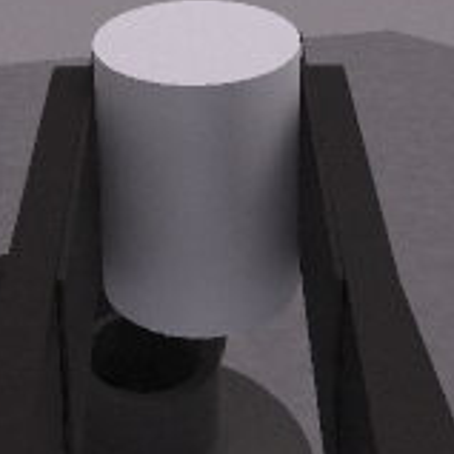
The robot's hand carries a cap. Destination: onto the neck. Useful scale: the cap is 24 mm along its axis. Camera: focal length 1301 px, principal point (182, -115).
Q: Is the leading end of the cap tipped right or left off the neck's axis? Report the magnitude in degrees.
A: Right, 0.5°
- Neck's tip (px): (146, 351)
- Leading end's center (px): (201, 279)
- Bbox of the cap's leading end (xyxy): [103, 226, 298, 340]
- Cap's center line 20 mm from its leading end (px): (197, 82)
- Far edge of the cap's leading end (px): (198, 225)
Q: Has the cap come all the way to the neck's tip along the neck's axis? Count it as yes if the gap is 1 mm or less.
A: No
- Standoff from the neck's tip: 8.5 mm
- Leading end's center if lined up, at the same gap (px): (144, 277)
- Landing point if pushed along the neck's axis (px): (201, 353)
